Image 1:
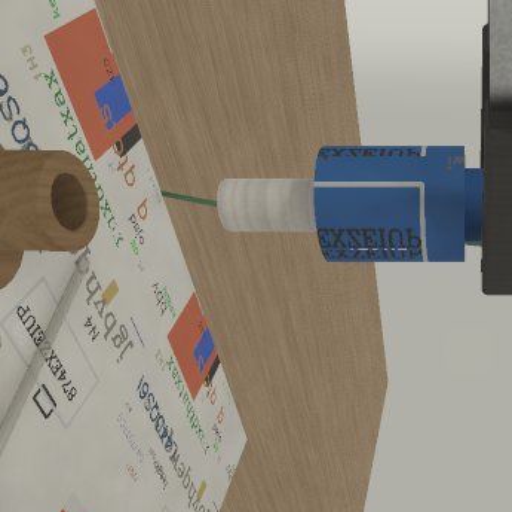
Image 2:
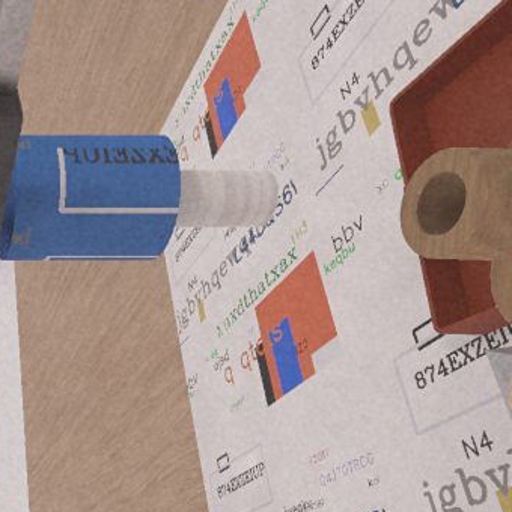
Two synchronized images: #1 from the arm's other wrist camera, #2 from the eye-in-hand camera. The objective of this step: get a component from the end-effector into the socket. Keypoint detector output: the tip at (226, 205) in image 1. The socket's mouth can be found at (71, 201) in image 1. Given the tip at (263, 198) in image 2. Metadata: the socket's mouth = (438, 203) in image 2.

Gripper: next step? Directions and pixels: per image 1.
It's lined up and straight, so guide it straight in.
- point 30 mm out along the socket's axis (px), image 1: (218, 205)
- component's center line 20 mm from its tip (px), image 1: (326, 205)
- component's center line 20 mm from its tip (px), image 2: (154, 198)
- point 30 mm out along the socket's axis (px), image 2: (272, 199)
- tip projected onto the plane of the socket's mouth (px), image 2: (438, 203)
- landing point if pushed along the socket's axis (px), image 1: (71, 202)
